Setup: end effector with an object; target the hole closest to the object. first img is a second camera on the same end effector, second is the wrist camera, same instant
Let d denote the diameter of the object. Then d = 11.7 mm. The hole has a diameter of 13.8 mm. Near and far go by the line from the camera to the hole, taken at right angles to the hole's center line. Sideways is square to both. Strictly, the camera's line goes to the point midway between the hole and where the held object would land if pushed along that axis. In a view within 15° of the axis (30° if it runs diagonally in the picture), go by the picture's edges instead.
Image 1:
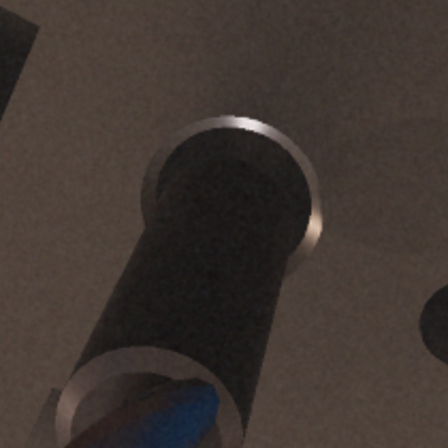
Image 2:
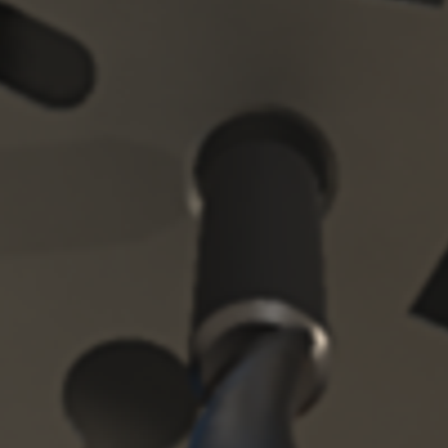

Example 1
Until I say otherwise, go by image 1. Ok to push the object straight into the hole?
Yes. It's lined up and straight, so push it straight in.
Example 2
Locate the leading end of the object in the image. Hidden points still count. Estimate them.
(226, 220)
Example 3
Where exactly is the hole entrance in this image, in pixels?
(232, 206)
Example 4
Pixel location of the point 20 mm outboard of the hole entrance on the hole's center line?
(200, 292)
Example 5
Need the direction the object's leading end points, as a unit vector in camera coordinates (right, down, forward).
[0.03, -0.45, 0.89]
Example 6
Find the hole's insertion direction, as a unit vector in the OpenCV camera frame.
[0.03, -0.45, 0.89]
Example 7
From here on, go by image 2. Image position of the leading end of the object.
(260, 191)
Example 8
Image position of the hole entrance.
(260, 177)
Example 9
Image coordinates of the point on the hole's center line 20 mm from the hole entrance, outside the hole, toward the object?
(259, 254)
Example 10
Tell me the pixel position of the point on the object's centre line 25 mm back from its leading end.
(259, 293)
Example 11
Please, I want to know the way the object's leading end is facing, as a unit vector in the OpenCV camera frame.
[0.00, -0.27, 0.96]
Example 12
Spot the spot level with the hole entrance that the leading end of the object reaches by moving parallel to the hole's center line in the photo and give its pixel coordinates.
(260, 177)
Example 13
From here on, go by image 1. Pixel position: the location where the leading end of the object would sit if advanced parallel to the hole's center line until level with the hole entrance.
(231, 206)
